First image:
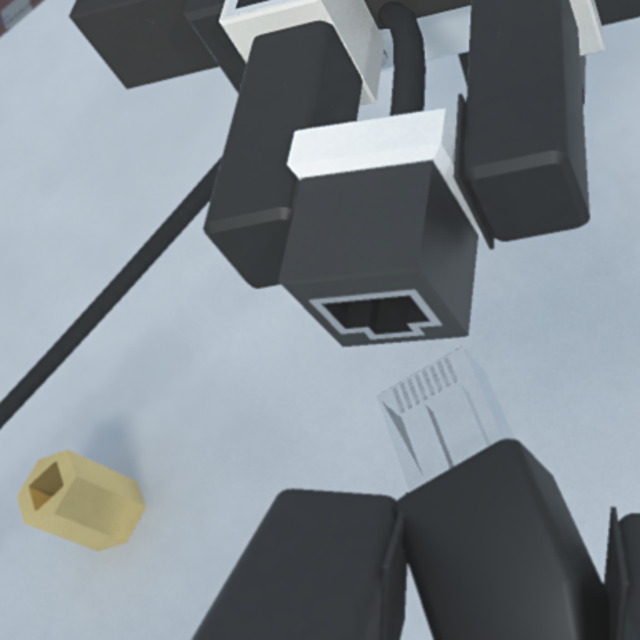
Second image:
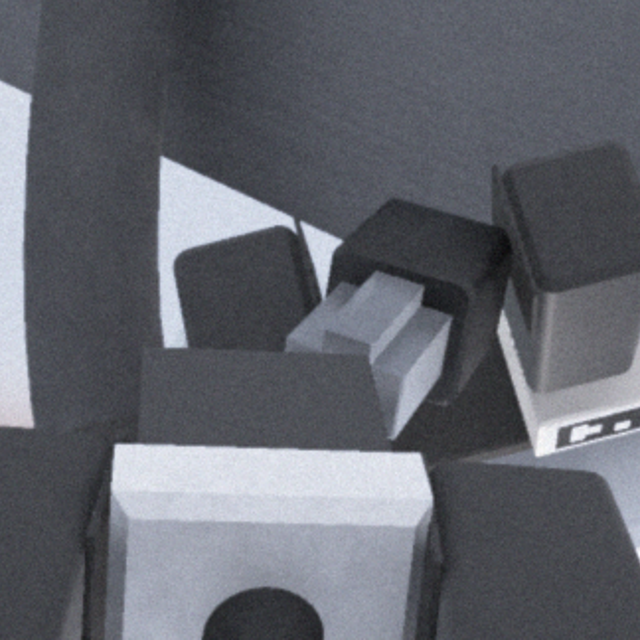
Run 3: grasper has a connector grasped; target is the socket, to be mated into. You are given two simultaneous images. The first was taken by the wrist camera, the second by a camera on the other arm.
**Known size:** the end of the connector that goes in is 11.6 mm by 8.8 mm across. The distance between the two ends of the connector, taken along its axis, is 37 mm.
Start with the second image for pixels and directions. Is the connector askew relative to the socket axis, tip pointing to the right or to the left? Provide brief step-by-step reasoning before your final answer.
Tip at (339, 388)
30 mm back along its center line: (435, 276)
If it were straight, that would be at (311, 250)
The difference has a component of 117.8 px to the right
At about 9.0 px/mm, that's 117.8 / 9.0 = 13.1 mm
Its tail end leans asin(13.1 / 30) = 26° that way, so its tip points to the left
Answer: left

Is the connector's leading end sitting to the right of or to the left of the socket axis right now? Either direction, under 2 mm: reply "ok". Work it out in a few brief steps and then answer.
Tip at (339, 388), socket at (248, 443)
Gap along the axis ≈ 10.2 mm
Pushed straight in, it lands at (351, 451)
Its miss has a component of 101.3 px to the right
Scale that way ≈ 11.91 px/mm
Offset = 101.3 / 11.91 = 8.5 mm
Answer: right

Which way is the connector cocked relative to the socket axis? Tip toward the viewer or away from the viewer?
toward

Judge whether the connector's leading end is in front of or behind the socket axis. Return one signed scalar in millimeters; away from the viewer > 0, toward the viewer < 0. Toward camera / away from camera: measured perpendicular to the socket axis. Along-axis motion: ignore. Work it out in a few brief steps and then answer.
The second image: tip at (339, 388), socket at (248, 443)
The first image: tip at (430, 381), socket at (376, 312)
Let g be the gap along the axis, d the offset away from the second image's camera, and s the offset to the right in the second image
s ≈ 8.5 mm
In the second image it looks 4.1 mm out along the axis: 0.53 g - 0.84 d + 0.06 s = 4.1
In the first image it looks 7.1 mm out along the axis: 0.89 g - 0.44 d - 0.13 s = 7.1
Solving: g = 10.3 mm, d = 2.2 mm
Answer: 2.2

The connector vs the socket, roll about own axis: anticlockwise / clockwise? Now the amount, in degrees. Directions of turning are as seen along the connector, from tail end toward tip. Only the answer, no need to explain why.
anticlockwise, 4°

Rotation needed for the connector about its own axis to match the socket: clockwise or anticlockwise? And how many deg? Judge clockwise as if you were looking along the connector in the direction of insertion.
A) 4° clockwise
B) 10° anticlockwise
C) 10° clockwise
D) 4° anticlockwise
A
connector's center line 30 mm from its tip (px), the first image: (524, 617)
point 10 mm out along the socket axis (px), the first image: (364, 385)
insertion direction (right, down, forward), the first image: [0.06, -0.84, 0.53]
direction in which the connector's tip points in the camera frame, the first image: [-0.37, -0.69, 0.62]
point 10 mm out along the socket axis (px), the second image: (244, 382)
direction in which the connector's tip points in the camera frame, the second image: [-0.39, 0.21, -0.90]
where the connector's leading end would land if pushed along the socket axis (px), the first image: (440, 304)

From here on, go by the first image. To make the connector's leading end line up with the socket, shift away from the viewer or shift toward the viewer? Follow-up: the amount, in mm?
away, 4.2 mm

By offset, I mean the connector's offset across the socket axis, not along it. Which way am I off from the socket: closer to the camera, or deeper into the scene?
Closer to the camera.
